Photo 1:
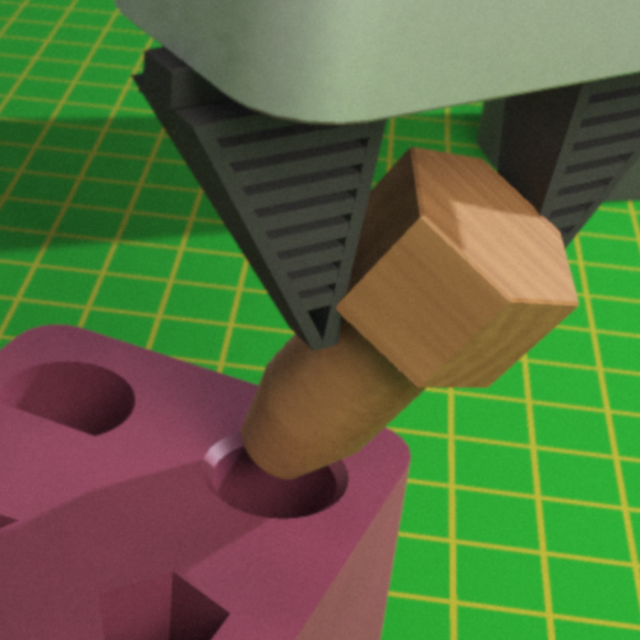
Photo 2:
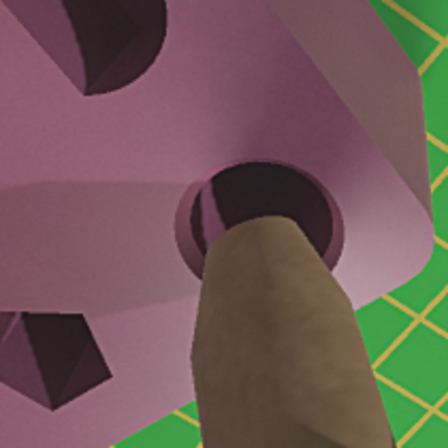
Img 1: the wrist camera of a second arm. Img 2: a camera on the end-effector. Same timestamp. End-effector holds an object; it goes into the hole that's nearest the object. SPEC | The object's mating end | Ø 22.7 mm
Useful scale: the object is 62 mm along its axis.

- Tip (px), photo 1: [273, 446]
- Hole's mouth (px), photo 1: [275, 471]
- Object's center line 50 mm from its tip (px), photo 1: [446, 273]
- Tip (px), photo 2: [253, 245]
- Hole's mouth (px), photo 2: [259, 232]
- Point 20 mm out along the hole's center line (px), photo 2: [232, 332]
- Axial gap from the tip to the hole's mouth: 4.7 mm
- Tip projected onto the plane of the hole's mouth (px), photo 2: [259, 224]
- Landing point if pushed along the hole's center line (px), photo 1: [271, 467]
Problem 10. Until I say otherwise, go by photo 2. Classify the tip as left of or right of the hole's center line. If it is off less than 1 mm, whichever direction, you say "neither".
neither
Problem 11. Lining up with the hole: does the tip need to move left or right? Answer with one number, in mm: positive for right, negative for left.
0.4
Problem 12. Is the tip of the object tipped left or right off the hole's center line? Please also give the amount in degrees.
Left, 26°
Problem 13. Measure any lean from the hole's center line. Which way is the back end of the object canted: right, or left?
It's canted right.
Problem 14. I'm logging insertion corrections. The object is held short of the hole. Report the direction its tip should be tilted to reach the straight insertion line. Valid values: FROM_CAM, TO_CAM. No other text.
FROM_CAM
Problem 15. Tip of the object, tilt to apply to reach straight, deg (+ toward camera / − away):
-18°
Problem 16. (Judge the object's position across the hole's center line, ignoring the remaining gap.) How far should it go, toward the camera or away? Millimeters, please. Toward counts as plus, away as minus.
-1.4 mm
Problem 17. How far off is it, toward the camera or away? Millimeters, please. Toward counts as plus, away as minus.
+1.4 mm
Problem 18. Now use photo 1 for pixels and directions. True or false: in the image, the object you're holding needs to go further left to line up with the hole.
False
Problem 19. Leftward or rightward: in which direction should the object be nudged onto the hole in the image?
Rightward
